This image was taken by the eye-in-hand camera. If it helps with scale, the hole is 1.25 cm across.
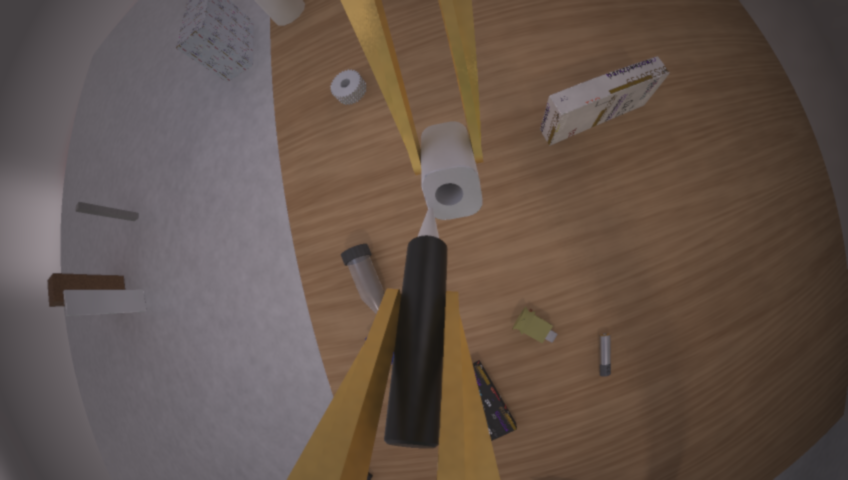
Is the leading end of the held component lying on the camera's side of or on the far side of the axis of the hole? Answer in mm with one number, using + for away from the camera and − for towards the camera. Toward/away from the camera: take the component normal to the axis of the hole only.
7.4

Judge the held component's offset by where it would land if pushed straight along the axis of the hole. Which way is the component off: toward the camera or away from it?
Away from the camera, 7.4 mm.

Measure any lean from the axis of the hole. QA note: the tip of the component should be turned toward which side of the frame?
Left

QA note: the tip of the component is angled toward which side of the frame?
Right

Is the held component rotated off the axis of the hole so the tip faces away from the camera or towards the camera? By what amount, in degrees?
towards, 4°

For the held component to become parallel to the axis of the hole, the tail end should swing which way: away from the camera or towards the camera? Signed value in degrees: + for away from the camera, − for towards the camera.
-4
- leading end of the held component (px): (430, 209)
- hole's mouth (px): (449, 194)
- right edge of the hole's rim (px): (463, 193)
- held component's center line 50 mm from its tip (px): (422, 307)
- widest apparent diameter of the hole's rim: 28 px
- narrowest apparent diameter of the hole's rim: 22 px
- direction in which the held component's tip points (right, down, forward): [0.07, -0.76, 0.64]
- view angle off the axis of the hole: 38°

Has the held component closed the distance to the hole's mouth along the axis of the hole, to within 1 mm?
yes
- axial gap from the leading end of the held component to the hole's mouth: 0.2 mm
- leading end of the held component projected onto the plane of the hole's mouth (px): (430, 208)
